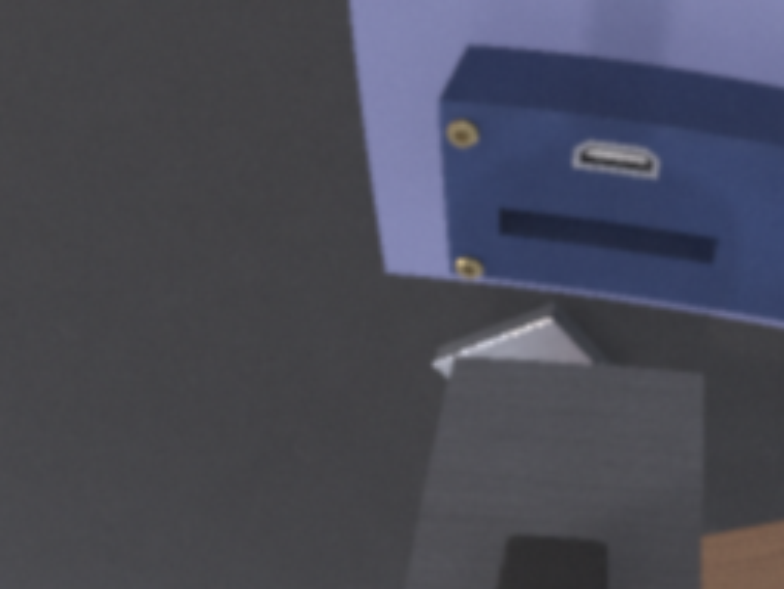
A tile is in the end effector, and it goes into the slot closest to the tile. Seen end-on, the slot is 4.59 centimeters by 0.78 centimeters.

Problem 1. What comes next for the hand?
Tilt the tile's rear end 3° left and 2° away from the camera, pivoting on its leading end. Then guide it straight in.
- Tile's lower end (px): (578, 374)
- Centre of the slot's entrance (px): (607, 235)
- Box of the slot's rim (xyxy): [498, 207, 719, 265]
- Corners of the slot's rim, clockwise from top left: (498, 207), (719, 238), (713, 265), (498, 235)
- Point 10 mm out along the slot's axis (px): (600, 267)
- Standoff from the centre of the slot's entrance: 38.2 mm
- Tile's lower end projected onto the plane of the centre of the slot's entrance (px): (606, 233)
